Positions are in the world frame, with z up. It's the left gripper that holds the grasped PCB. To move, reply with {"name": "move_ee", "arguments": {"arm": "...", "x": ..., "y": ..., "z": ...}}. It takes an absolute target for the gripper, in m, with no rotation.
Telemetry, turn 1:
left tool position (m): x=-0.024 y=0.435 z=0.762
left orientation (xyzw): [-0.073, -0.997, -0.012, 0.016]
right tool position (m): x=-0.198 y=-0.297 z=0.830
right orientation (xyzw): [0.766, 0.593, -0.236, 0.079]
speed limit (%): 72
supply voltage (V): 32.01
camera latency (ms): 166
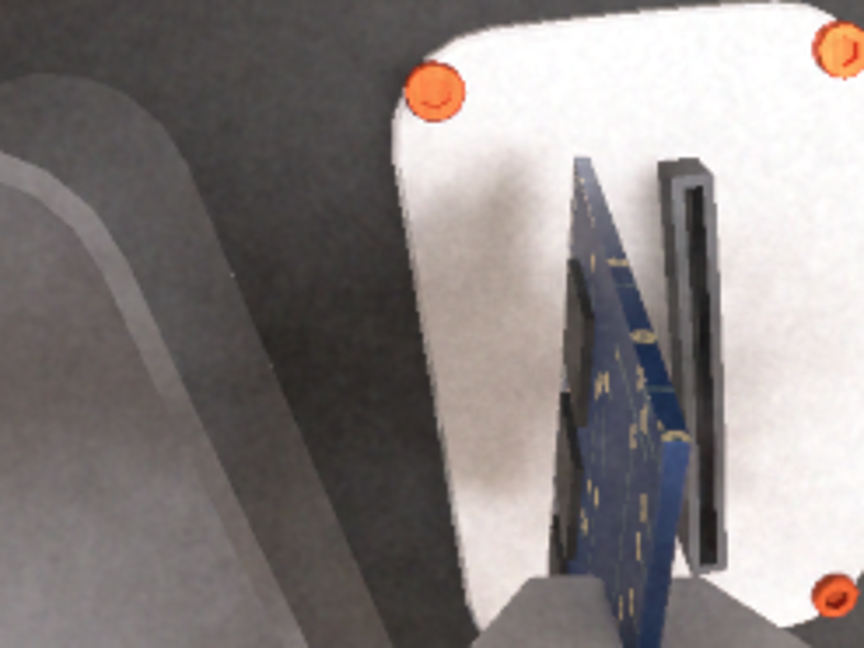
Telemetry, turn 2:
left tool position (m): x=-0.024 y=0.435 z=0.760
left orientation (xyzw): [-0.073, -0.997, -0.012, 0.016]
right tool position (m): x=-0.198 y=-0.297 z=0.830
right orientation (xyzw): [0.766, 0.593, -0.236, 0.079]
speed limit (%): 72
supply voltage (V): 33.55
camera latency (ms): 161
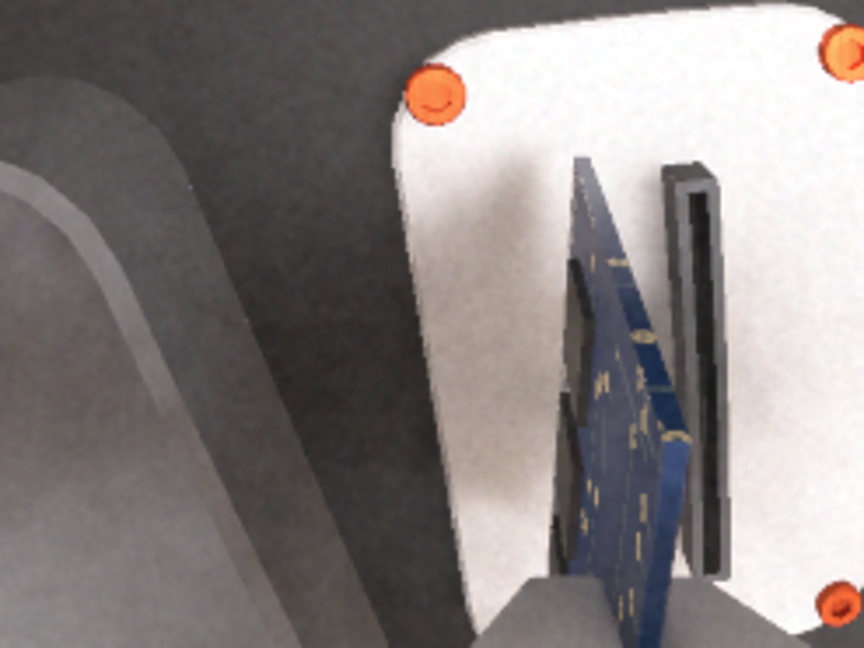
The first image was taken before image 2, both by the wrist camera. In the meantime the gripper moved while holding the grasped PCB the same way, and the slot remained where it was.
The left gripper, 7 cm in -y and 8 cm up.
{"name": "move_ee", "arguments": {"arm": "left", "x": -0.024, "y": 0.365, "z": 0.840}}
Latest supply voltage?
33.55 V
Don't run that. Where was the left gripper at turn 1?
x=-0.024 y=0.435 z=0.762
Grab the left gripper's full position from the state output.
x=-0.024 y=0.435 z=0.760
